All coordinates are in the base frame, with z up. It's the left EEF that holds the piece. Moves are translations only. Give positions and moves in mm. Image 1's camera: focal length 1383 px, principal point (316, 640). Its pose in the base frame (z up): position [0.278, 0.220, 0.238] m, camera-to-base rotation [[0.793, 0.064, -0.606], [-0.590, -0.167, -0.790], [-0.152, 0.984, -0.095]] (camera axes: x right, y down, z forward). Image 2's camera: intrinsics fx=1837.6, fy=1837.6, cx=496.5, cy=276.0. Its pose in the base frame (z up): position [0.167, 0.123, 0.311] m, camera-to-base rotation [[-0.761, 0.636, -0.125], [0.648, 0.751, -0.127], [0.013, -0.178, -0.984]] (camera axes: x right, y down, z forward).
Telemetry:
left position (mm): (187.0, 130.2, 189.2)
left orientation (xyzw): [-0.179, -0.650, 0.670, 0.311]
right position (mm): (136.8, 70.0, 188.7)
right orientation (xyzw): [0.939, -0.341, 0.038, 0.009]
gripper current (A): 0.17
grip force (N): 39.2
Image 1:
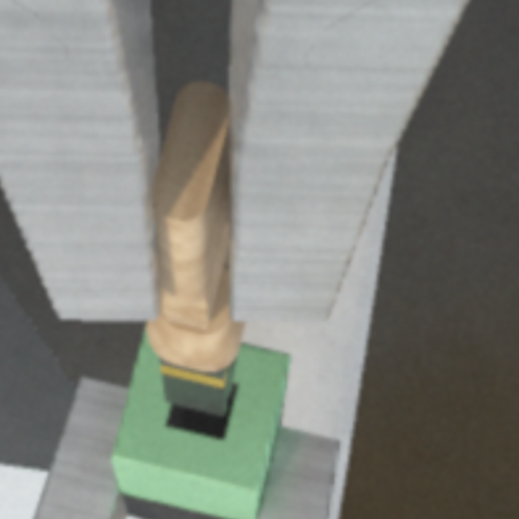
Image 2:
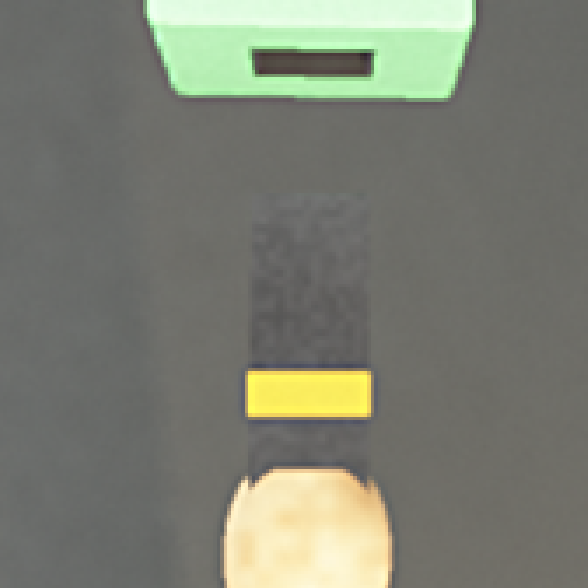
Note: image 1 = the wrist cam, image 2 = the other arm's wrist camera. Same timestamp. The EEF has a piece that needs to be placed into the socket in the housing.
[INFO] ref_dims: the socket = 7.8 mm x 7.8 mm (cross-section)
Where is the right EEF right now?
(136.8, 70.0, 188.7)
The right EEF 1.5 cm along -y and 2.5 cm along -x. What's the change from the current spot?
(-25.0, -15.0, 0.0)
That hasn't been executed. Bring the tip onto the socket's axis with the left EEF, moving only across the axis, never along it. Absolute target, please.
(187.0, 130.2, 189.3)
